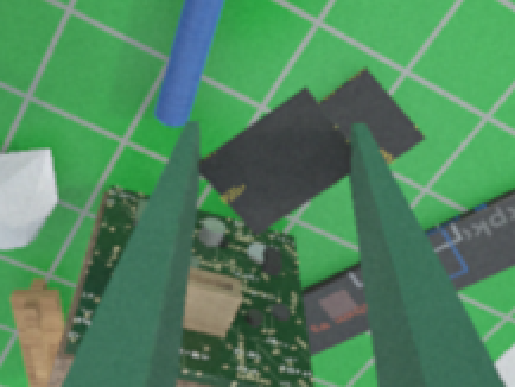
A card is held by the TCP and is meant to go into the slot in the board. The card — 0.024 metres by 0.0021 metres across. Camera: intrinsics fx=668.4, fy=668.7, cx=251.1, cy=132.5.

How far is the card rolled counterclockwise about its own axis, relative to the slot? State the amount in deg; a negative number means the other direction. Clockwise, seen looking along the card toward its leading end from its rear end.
-2
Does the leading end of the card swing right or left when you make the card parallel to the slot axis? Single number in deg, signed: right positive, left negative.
31
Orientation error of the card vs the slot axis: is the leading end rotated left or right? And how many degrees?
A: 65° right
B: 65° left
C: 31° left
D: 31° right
C
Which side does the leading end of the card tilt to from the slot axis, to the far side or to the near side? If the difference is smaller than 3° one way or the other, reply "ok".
Near side
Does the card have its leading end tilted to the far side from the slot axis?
No
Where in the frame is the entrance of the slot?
(187, 275)
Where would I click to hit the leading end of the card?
(225, 200)
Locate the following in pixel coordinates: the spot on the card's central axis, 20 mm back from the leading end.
(293, 155)
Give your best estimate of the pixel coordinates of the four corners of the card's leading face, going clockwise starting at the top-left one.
(194, 163), (255, 231), (255, 236), (194, 167)
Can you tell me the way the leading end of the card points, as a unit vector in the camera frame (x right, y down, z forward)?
[-0.80, 0.56, 0.22]
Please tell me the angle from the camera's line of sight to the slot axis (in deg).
50
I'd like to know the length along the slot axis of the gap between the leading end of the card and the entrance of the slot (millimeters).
25.4
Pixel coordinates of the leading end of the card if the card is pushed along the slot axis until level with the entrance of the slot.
(193, 277)
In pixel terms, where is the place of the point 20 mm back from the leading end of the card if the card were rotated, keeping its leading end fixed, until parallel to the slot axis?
(254, 132)
